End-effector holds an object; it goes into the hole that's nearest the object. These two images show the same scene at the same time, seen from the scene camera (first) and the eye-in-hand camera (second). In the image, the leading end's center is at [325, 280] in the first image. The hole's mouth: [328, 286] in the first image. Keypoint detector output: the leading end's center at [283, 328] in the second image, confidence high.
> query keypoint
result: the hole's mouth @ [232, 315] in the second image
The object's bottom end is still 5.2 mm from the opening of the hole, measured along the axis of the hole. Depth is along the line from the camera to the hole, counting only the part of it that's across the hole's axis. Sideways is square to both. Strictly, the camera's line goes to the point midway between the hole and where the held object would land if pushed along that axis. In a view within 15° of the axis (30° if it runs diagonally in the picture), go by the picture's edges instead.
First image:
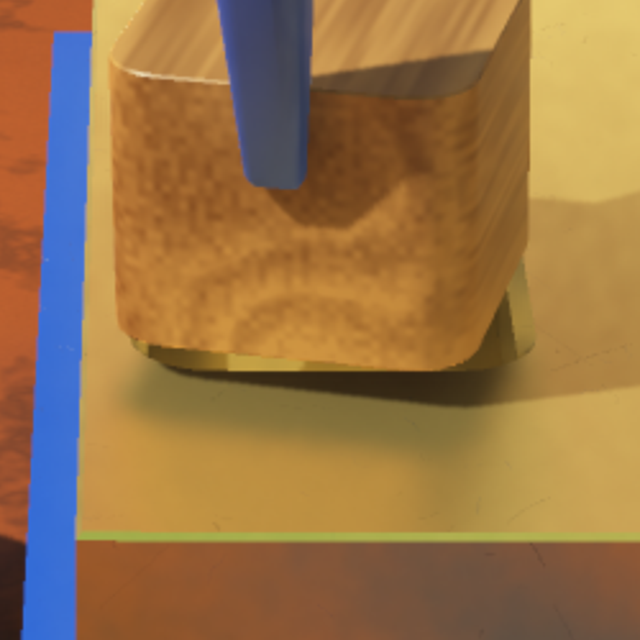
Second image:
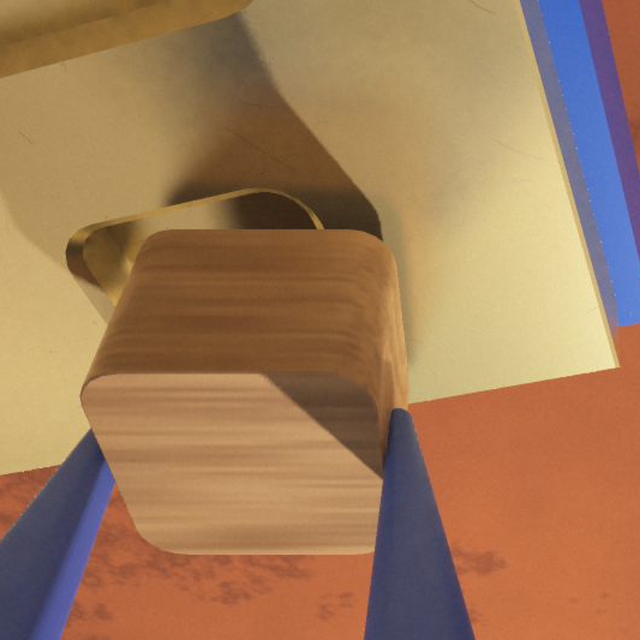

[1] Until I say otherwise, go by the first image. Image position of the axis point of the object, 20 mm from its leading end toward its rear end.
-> [323, 110]

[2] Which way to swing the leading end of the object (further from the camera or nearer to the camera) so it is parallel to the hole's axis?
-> Nearer

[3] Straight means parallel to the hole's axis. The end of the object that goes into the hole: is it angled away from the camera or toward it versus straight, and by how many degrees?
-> Away from the camera, 2°

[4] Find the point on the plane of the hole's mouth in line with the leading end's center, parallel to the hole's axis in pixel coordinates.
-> [324, 324]

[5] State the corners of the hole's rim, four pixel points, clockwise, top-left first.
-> [148, 215], [498, 215], [521, 363], [147, 362]

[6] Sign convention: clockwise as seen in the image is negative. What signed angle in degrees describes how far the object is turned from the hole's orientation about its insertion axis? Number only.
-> -15

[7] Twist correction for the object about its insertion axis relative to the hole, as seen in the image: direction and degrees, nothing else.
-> counterclockwise 15°

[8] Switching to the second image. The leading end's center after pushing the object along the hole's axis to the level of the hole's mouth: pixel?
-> [289, 307]

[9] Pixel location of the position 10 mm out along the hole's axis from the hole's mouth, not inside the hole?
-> [218, 355]

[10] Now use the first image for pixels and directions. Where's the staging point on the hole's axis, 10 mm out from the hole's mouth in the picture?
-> [330, 202]

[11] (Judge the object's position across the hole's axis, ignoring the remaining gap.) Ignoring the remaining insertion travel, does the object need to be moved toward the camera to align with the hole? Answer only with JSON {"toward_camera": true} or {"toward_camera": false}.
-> {"toward_camera": false}

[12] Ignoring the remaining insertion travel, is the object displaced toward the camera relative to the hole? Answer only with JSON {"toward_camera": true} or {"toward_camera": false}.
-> {"toward_camera": true}

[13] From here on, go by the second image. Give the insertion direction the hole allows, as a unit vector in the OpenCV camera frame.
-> [0.04, -0.72, 0.70]
